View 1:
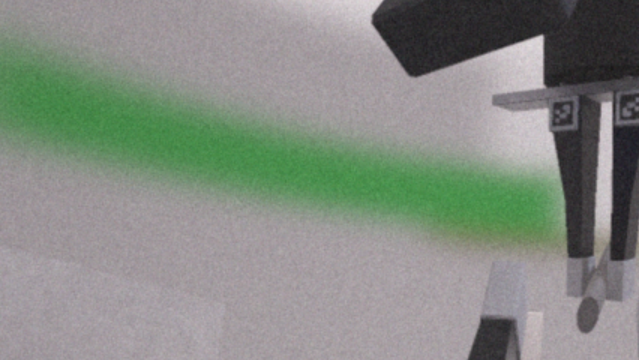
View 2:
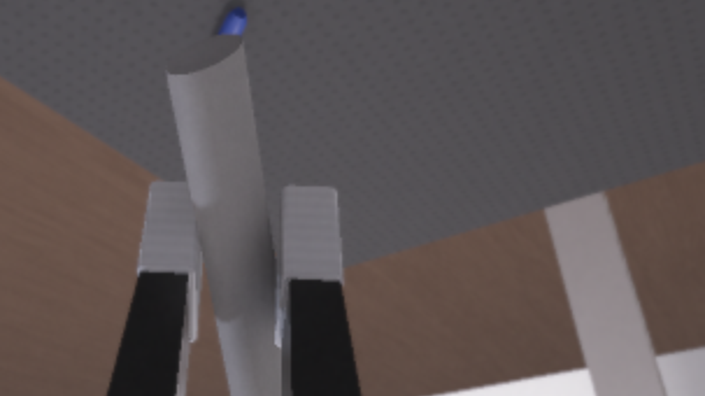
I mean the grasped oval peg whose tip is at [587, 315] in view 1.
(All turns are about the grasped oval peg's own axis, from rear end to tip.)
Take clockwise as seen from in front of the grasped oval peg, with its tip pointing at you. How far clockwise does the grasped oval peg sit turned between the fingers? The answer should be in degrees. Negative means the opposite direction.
15
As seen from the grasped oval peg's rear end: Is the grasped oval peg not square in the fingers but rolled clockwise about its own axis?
no
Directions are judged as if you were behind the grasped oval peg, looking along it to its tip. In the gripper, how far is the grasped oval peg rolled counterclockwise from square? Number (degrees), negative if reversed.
15
